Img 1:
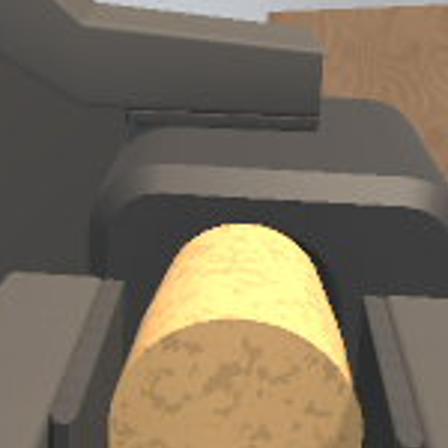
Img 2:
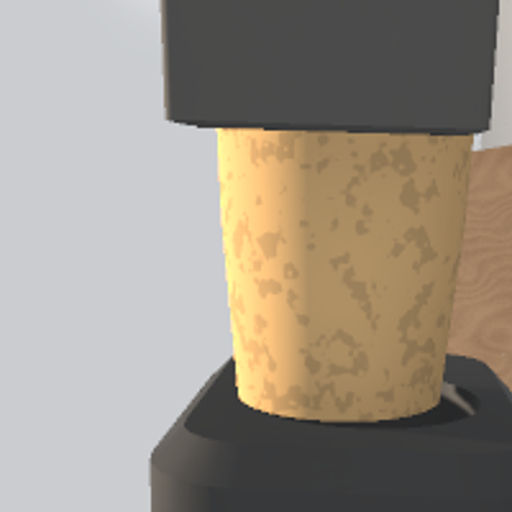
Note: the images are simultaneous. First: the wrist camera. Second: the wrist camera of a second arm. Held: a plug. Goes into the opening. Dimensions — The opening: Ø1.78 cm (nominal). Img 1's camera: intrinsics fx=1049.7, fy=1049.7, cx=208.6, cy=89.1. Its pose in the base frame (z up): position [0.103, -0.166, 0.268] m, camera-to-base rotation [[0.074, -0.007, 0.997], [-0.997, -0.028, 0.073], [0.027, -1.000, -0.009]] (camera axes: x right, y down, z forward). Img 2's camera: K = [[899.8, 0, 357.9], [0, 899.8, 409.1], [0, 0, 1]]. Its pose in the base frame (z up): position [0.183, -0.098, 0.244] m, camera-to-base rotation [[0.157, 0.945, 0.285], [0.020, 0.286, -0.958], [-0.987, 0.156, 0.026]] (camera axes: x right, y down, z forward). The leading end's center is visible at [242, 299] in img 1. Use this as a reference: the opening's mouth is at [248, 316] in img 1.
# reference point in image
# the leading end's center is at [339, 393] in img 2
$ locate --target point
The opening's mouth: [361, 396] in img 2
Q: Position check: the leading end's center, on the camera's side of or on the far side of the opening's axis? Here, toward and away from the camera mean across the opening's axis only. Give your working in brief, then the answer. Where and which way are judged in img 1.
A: Img 1: leading end at [242, 299], opening at [248, 316]
Img 2: leading end at [339, 393], opening at [361, 396]
Let g be the gap along the axis, d the offset away from img 1's camera, and s the offset to the right in img 1
s ≈ -0.6 mm
In img 1 it looks -1.5 mm out along the axis: 0.41 g + 0.91 d + 0.01 s = -1.5
In img 2 it looks 0.1 mm out along the axis: 0.97 g + 0.01 d + 0.24 s = 0.1
Solving: g = 0.3 mm, d = -1.8 mm
So: Camera's side

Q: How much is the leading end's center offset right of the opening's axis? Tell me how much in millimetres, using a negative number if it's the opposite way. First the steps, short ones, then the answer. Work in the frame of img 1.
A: Leading end at [242, 299], opening at [248, 316]
Gap along the axis ≈ 0.2 mm
Pushed straight in, it lands at [242, 298]
Its miss has a component of 6.1 px left
Scale that way ≈ 10.7 px/mm
Offset = 6.1 / 10.7 = 0.6 mm
So: -0.6

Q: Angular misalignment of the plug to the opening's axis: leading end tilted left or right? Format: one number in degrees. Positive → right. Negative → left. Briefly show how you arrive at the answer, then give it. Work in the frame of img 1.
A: Leading end at [242, 299]
20 mm back along its center line: [236, 404]
If it were straight, that would be at [238, 407]
The difference has a component of 2.5 px left
At about 13.43 px/mm, that's 2.5 / 13.43 = 0.2 mm
Its tail end leans asin(0.2 / 20) = 1° that way, so its leading end points right
So: 1
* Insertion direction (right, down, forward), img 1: [0.04, -0.20, 0.98]
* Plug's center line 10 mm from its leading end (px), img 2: [342, 258]
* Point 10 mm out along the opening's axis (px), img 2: [367, 261]
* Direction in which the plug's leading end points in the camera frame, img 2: [-0.03, 0.96, 0.26]
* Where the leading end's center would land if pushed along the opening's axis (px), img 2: [339, 397]

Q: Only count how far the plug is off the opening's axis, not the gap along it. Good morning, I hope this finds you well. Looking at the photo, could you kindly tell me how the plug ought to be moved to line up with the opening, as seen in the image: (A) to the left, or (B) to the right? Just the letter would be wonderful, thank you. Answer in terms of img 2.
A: B
